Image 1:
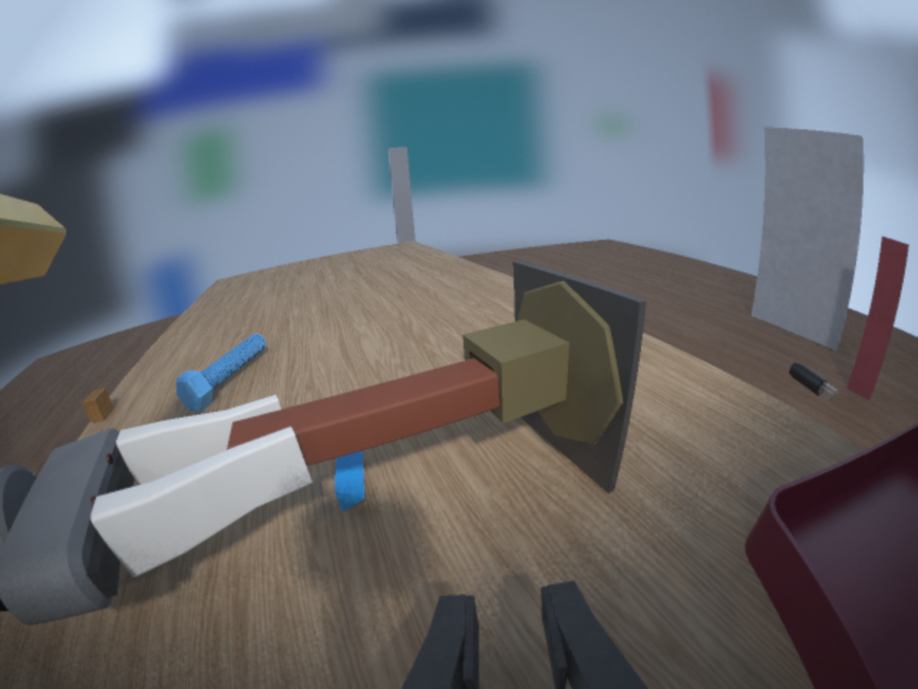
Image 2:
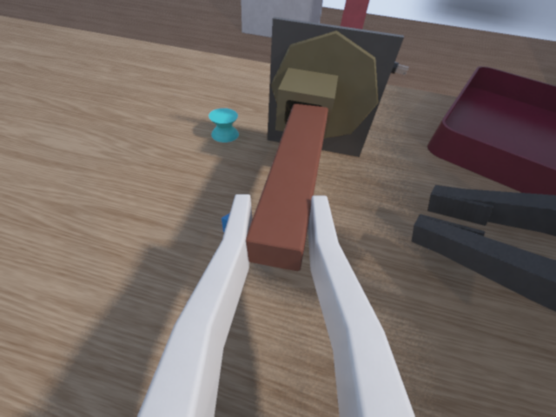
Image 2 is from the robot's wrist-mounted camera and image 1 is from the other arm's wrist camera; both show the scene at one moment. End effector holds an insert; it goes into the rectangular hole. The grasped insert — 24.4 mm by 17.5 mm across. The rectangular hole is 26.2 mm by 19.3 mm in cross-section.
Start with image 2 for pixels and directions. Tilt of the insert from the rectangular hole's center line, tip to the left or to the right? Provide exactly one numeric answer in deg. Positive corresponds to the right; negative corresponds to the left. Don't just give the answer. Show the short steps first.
Tip at (309, 117)
50 mm back along its center line: (298, 160)
If it were straight, that would be at (298, 160)
The difference has a component of 0.0 px to the left
At about 1.71 px/mm, that's 0.0 / 1.71 = 0.0 mm
Its rear end leans asin(0.0 / 50) = 0° that way
So: 0

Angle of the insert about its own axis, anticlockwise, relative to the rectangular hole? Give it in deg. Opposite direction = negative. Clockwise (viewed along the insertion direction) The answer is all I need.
+4

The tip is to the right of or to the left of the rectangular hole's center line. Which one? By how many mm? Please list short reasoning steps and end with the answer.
Tip at (309, 117), rectangular hole at (302, 115)
Gap along the axis ≈ 0.2 mm
Pushed straight in, it lands at (309, 117)
Its miss has a component of 6.7 px to the right
Scale that way ≈ 1.41 px/mm
Offset = 6.7 / 1.41 = 4.8 mm
So: Right, 4.8 mm
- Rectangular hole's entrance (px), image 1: (481, 377)
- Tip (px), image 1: (486, 381)
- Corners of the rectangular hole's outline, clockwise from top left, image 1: (468, 349), (494, 369), (496, 406), (470, 383)
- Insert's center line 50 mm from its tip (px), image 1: (384, 412)
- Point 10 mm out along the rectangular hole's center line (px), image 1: (463, 382)
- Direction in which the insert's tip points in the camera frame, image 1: [0.90, -0.23, 0.36]
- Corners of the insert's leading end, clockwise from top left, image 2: (293, 104), (327, 107), (324, 129), (292, 125)
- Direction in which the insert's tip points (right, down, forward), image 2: [0.21, -0.73, 0.65]
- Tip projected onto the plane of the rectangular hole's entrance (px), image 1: (486, 381)
